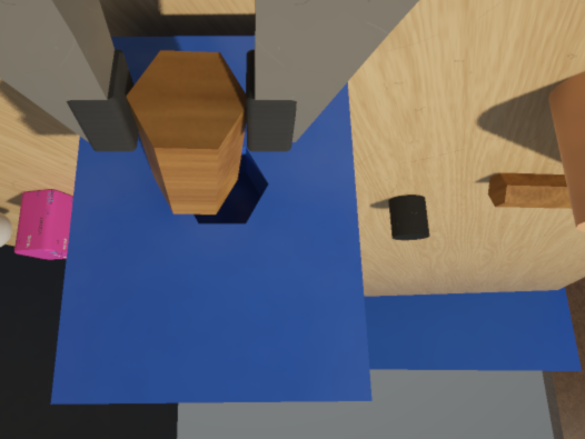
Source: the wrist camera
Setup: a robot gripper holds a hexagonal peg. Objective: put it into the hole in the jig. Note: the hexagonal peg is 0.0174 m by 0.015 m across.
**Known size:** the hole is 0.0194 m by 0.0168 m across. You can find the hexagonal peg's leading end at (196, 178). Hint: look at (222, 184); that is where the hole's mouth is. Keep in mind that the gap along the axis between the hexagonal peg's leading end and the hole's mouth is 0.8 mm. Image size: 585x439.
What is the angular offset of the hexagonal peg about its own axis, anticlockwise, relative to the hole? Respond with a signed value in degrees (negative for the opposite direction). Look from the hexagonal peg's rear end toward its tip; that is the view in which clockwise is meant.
-1
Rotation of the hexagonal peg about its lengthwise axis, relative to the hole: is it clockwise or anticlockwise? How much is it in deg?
1 deg clockwise
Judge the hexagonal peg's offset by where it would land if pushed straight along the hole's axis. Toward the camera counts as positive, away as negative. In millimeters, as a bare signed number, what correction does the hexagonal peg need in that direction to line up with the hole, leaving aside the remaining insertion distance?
2.5
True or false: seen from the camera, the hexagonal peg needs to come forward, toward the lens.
True
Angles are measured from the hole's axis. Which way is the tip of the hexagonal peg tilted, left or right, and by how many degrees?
Left, 4 degrees
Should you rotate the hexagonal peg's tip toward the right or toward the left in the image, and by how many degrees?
Toward the right, 4°
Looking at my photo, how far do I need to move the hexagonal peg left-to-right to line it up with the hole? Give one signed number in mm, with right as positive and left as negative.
+5.1 mm
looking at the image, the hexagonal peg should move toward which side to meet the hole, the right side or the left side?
the right side
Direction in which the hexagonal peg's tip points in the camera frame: [-0.07, 0.35, 0.93]
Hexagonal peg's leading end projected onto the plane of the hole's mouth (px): (196, 179)
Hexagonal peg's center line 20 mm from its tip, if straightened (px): (185, 147)
